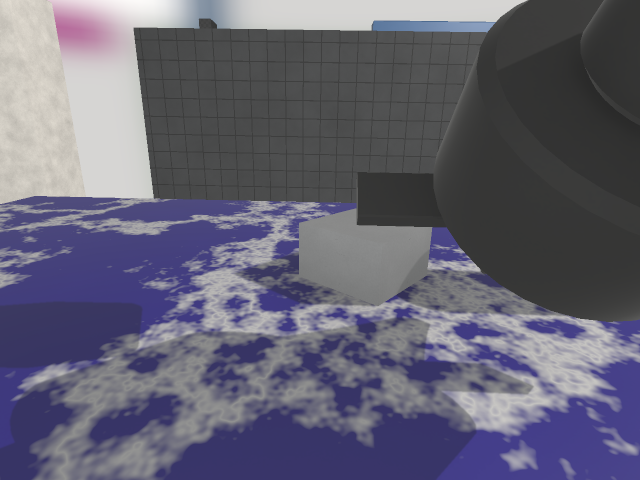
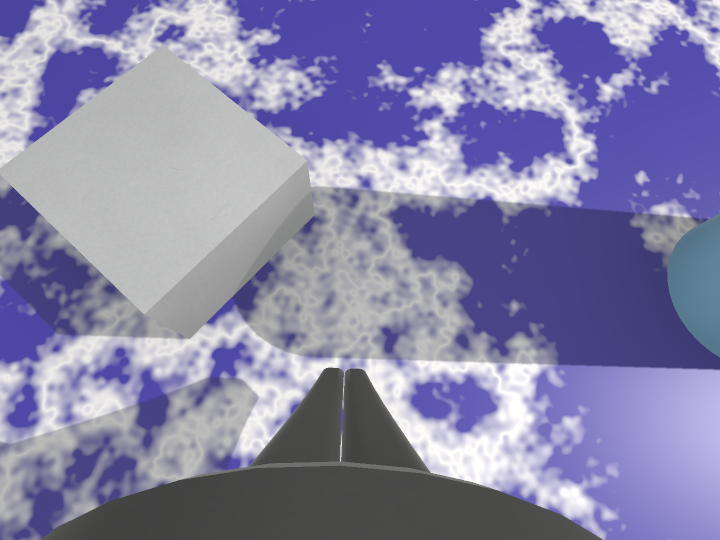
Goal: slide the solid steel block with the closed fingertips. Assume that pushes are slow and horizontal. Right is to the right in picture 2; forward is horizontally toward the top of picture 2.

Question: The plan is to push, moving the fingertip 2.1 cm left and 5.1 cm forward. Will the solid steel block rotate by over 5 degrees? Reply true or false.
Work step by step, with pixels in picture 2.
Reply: The push goes from (344, 379) to (261, 173).
In picture 2, it goes mostly up.
The center of mass is at (176, 195). Projected to the push's height, it's at (161, 175).
The push's line passes right of the center of mass.
Pushing up, right of the center of mass, turns it counterclockwise.
Answer: true

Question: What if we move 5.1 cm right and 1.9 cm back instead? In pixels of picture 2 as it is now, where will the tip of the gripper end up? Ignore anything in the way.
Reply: (585, 475)
